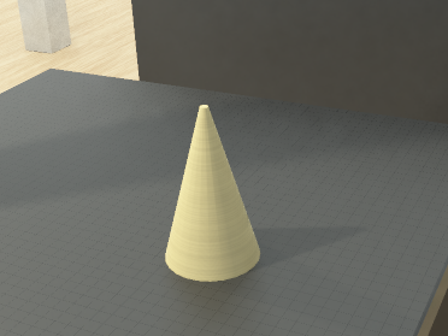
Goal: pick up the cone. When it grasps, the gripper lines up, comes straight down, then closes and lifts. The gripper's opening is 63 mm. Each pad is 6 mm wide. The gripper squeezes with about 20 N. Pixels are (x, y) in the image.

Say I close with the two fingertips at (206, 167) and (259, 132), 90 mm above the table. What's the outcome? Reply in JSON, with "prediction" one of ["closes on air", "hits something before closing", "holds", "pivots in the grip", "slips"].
{"prediction": "closes on air"}
